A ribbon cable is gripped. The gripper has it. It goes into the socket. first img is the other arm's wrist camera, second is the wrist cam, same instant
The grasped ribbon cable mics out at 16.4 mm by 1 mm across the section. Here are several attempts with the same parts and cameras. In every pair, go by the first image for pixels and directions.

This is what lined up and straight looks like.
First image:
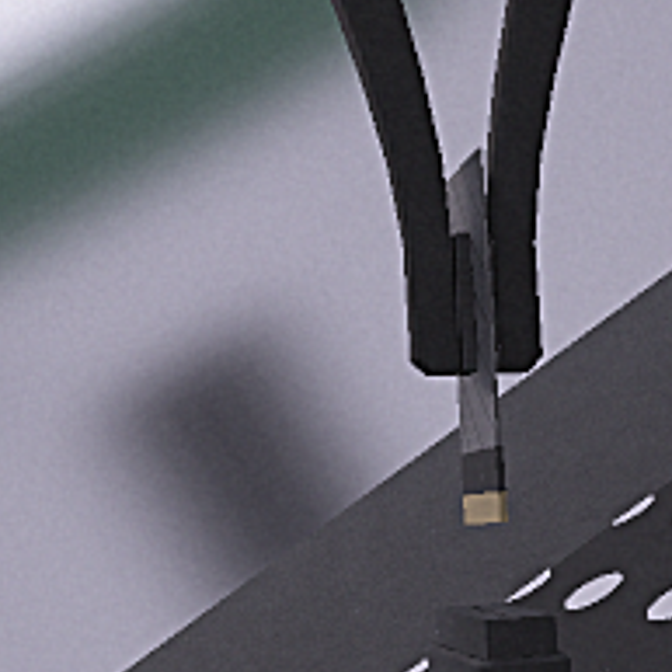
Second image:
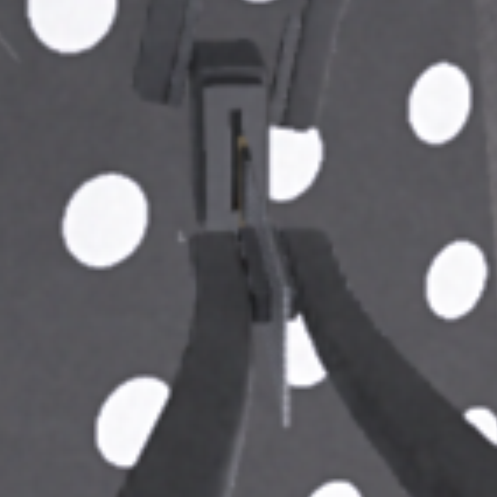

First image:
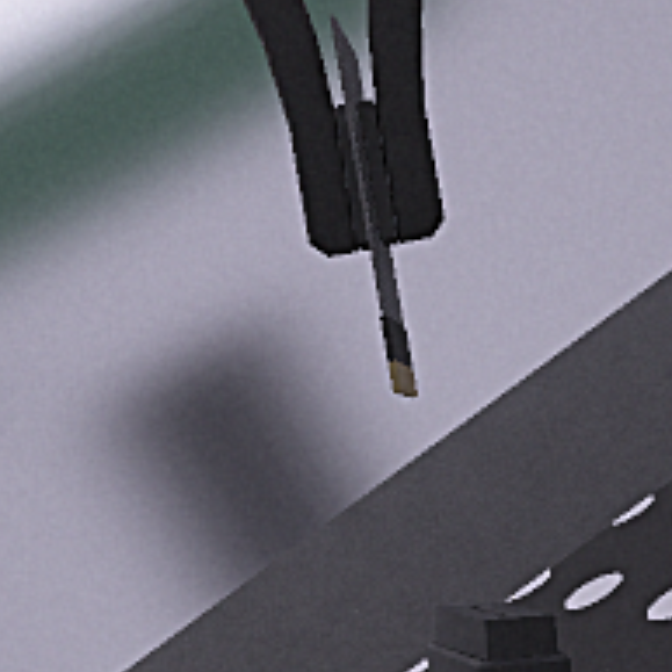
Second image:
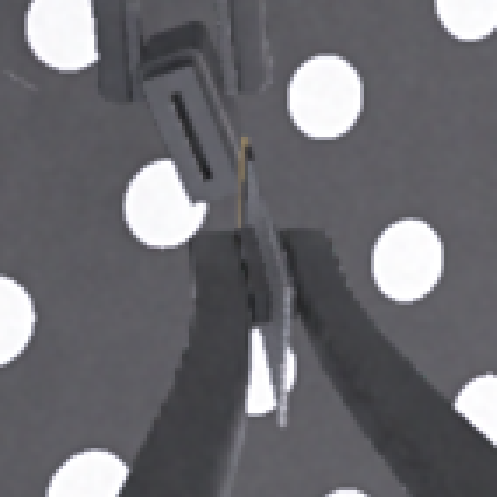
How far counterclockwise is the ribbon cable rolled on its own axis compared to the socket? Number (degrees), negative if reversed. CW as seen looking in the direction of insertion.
-22

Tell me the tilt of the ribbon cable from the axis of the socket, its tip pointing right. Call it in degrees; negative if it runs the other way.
6

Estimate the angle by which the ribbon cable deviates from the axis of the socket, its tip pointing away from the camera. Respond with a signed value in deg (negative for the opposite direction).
2

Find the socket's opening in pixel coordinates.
[491, 610]

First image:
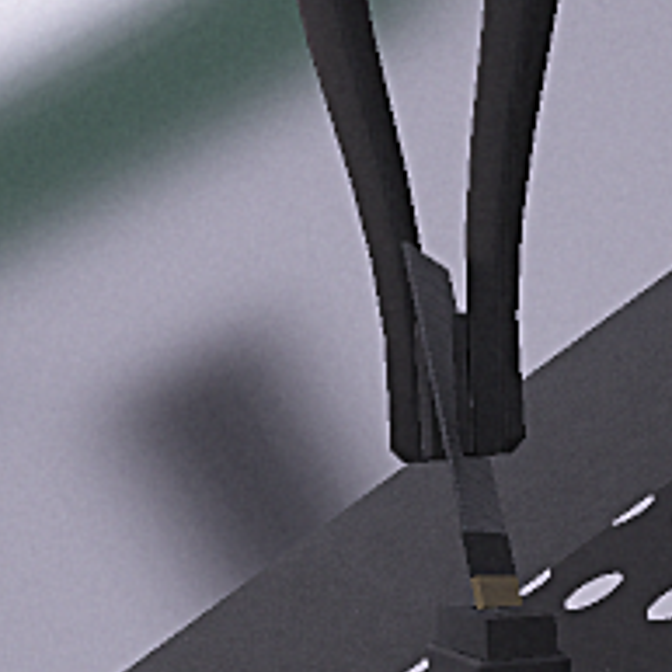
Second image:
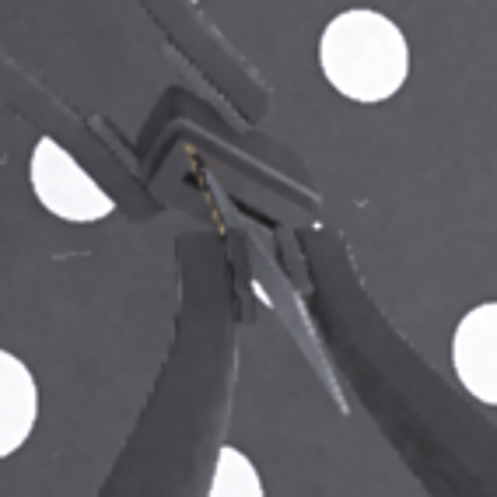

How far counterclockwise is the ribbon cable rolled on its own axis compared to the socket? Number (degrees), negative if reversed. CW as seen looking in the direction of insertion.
-36

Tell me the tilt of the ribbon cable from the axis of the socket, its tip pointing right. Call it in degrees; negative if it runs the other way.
8

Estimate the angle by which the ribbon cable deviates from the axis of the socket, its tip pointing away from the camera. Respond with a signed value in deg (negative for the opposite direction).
-7

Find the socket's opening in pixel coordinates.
[491, 610]
